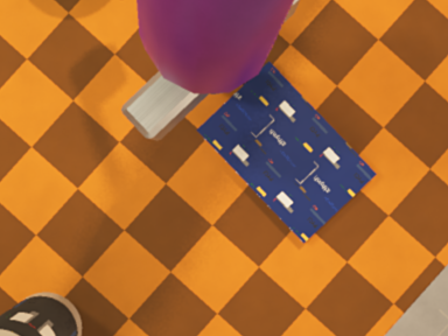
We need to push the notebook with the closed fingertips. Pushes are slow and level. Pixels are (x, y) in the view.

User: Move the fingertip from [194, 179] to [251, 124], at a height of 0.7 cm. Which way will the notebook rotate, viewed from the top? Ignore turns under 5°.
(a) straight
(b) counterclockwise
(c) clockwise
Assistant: c
